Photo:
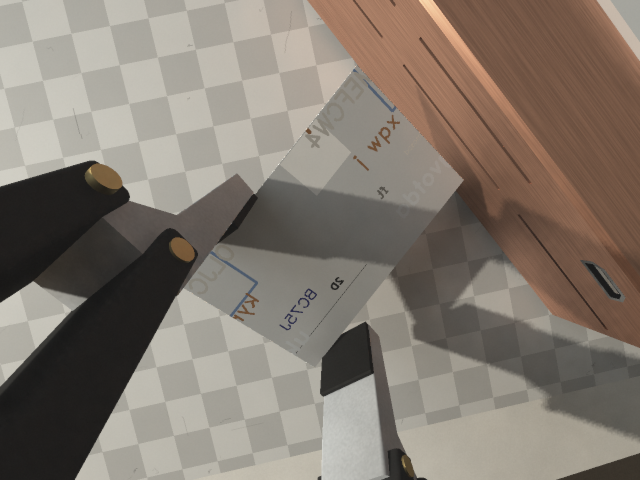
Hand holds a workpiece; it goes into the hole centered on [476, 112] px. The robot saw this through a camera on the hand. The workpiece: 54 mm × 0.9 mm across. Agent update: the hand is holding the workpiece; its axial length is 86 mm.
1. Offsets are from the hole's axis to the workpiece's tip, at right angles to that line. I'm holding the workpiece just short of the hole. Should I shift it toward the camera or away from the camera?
I should shift it toward the camera.

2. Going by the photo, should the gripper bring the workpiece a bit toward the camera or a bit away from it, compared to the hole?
A bit toward the camera, 11 mm.

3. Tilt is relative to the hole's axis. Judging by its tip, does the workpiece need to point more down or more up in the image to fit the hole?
down

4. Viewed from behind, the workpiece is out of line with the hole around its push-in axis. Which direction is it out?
Clockwise

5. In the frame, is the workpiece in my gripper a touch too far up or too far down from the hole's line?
up

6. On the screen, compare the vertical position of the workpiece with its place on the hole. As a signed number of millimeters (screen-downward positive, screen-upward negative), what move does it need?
+9 mm

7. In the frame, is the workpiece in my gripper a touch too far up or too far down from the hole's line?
up
